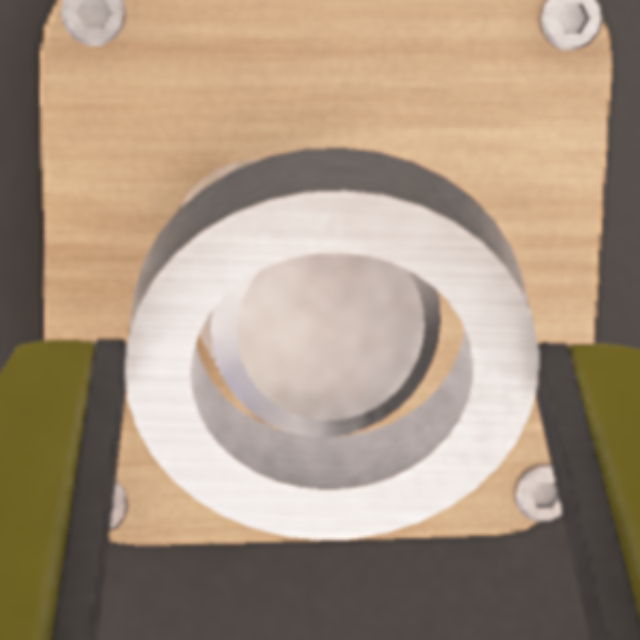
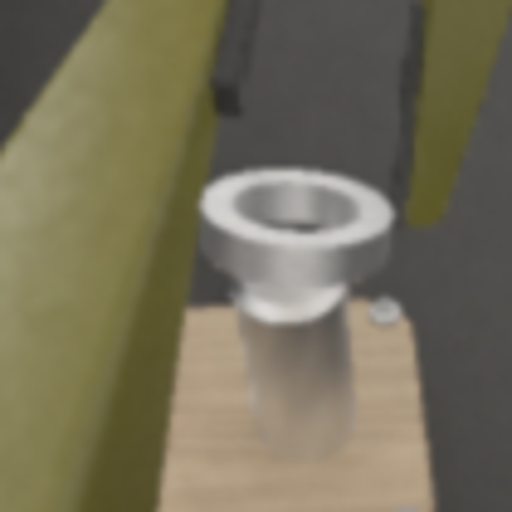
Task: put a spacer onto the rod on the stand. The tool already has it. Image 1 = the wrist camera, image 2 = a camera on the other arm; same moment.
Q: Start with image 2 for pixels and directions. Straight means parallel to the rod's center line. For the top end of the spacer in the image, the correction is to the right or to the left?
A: left
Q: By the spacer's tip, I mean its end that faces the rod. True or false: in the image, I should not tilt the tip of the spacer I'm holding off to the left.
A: True
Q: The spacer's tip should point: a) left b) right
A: b
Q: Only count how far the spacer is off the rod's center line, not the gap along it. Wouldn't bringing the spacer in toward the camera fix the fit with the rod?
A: No
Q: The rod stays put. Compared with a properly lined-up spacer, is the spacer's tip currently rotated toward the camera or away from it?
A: The tip is rotated 20° toward the camera.
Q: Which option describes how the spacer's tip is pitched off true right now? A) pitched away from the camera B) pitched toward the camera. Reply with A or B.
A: B
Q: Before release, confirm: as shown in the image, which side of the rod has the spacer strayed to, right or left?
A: Right
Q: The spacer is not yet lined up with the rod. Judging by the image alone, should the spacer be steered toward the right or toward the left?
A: Toward the left
